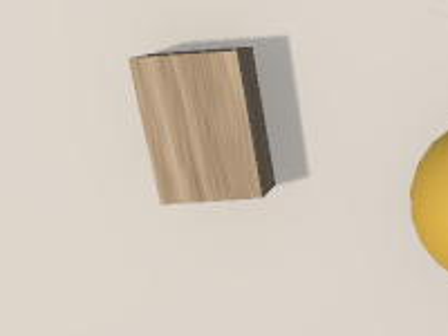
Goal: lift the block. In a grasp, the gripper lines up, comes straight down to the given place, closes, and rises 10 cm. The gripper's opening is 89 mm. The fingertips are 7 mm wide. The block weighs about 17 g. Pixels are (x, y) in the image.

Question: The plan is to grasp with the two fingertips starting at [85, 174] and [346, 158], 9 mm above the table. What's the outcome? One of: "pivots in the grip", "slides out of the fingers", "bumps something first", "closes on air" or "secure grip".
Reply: secure grip
